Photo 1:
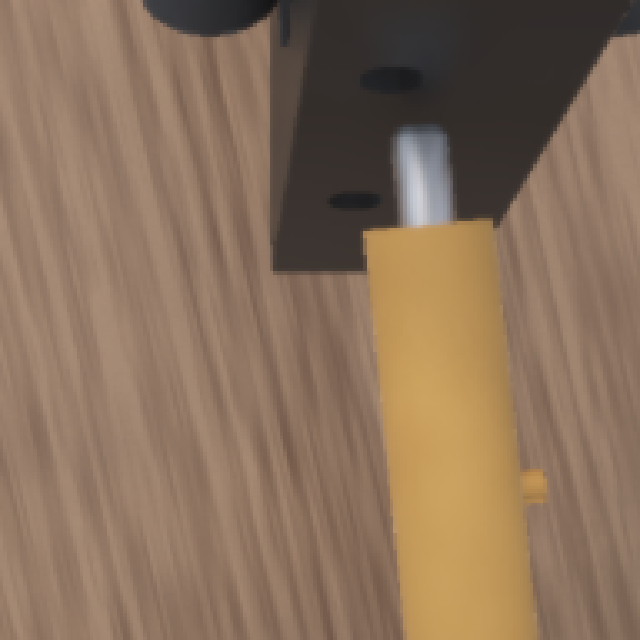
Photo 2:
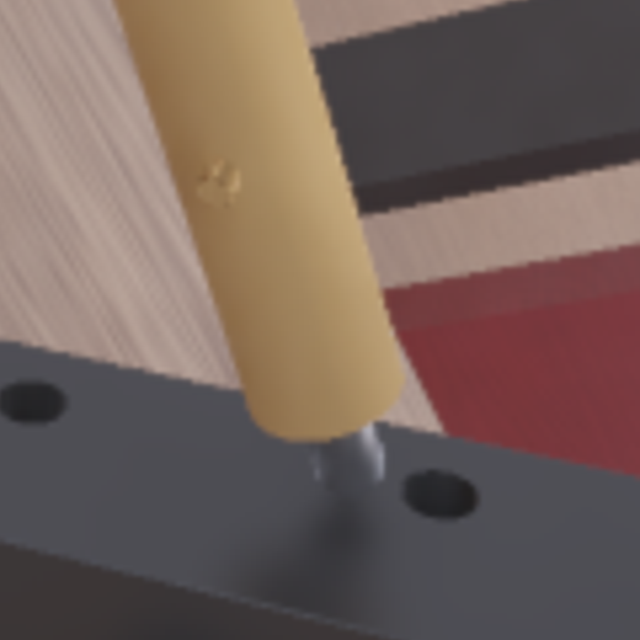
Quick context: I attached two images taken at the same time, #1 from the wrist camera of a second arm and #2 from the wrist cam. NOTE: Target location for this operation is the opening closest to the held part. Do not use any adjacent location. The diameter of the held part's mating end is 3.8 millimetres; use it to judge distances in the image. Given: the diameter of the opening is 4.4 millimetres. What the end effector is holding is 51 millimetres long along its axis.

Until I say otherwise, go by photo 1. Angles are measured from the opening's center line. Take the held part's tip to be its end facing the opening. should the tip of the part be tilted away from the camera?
yes
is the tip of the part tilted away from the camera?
no
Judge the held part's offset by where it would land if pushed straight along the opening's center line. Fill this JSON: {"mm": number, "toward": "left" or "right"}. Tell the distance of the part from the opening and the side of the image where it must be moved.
{"mm": 1.6, "toward": "left"}
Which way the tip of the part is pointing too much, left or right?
It points too much to the left.
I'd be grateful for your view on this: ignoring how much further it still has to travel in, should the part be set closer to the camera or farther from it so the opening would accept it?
closer
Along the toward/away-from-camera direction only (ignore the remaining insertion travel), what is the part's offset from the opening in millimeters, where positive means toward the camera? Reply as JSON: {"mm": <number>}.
{"mm": -4.7}
